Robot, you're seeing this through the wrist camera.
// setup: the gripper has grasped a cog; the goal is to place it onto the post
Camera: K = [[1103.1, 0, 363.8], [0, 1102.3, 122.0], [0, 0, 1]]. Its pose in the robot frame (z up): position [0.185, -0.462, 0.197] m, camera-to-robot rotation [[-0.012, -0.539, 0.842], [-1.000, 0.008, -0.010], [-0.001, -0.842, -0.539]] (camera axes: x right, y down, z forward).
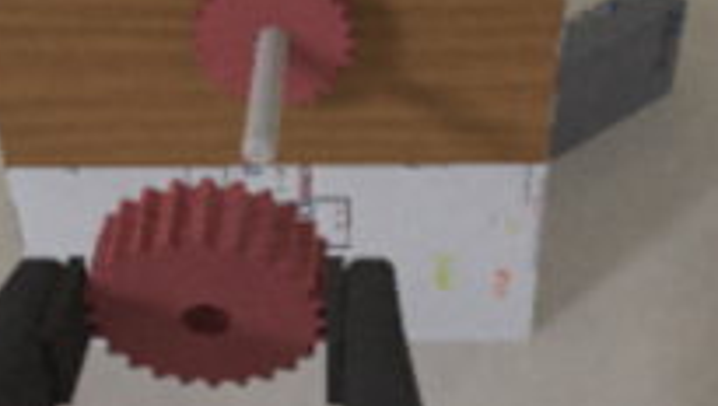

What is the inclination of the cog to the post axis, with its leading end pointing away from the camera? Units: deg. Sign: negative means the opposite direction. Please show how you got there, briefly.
If it were straight, the cog would be seen about 40° from end-on
It's seen about 51° from end-on
Its back end leans 51 - 40 = 11° farther from the camera, so its leading end points closer to the camera
=> -11
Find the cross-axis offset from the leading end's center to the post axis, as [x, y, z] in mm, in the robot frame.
[0.0, -3.4, -6.9]
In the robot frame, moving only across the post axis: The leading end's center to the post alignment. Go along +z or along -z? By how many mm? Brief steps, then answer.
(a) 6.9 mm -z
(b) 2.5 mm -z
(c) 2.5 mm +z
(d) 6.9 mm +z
Move right ≈ 4.5 mm, along [0.00, -0.99, -0.17]
Move farther from the camera ≈ 6.2 mm, along [0.00, 0.17, -0.99]
z: 4.5 × -0.17 + 6.2 × -0.99 = -6.9 mm
=> a
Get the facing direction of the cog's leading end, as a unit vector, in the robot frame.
[0.98, -0.01, 0.20]
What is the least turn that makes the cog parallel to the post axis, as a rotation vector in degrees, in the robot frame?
[0, 11, 1]
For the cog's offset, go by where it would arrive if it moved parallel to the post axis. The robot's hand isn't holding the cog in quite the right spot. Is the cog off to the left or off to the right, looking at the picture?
It's off to the left.
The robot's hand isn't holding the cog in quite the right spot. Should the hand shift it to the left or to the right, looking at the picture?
It should shift it to the right.
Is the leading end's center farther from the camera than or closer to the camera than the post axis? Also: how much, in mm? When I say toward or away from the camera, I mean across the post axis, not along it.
closer, 6.2 mm
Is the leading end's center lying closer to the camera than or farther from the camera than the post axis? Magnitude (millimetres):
closer, 6.2 mm
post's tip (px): [259, 154]
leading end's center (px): [214, 256]
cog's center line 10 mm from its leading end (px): [207, 316]
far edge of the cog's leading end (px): [206, 317]
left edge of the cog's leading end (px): [109, 245]
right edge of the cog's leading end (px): [317, 267]
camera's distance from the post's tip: 18.5 cm
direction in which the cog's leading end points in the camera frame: [0.00, -0.69, 0.72]
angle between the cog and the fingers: 13°
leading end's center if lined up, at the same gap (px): [242, 294]
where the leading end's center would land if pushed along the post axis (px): [236, 119]
